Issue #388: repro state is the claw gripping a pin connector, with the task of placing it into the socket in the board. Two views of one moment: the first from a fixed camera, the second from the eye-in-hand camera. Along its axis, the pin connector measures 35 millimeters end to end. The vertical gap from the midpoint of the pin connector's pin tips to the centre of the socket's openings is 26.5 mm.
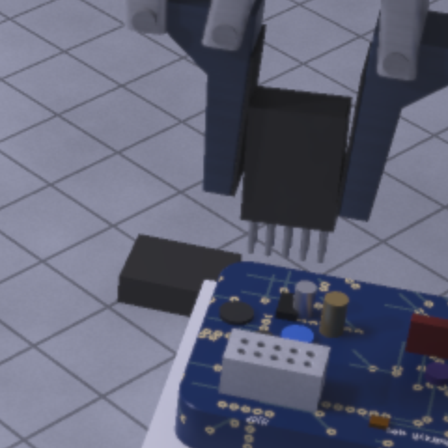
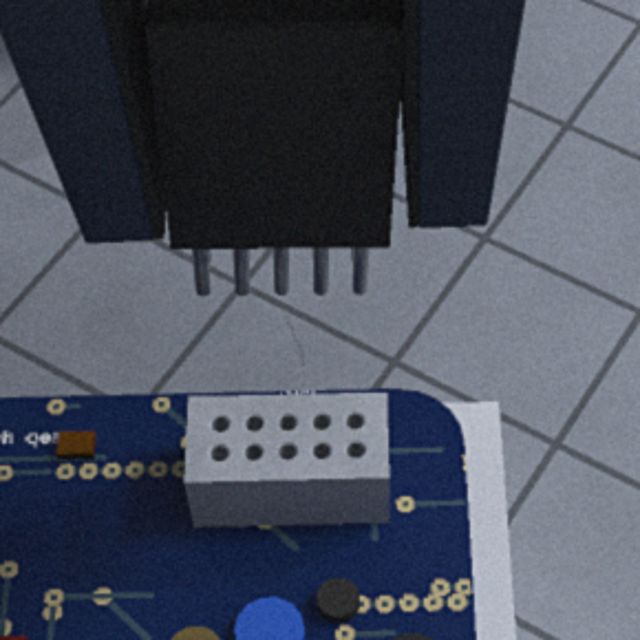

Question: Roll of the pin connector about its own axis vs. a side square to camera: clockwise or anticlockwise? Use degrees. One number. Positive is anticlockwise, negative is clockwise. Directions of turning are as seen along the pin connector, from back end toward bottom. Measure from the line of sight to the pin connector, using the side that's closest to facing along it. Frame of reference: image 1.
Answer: -7

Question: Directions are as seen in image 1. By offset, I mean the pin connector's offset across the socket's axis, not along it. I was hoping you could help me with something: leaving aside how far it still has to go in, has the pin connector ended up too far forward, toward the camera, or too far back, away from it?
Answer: forward

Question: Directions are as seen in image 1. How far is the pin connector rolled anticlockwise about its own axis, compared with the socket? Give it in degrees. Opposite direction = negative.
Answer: +1

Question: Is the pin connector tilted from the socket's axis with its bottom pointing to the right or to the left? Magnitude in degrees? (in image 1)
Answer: right, 2°

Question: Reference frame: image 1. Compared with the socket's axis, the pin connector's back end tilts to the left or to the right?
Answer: left

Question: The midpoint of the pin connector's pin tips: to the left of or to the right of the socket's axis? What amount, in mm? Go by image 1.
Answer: left, 1 mm
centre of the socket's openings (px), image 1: (276, 352)
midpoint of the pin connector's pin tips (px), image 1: (286, 251)
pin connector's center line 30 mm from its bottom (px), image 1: (298, 123)
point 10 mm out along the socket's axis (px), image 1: (282, 314)
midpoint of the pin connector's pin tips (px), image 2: (281, 274)
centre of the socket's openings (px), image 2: (287, 436)
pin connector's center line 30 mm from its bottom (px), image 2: (276, 34)
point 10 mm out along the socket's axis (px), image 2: (282, 383)
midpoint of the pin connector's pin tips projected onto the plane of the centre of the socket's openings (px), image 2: (295, 427)
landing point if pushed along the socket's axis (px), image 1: (272, 354)
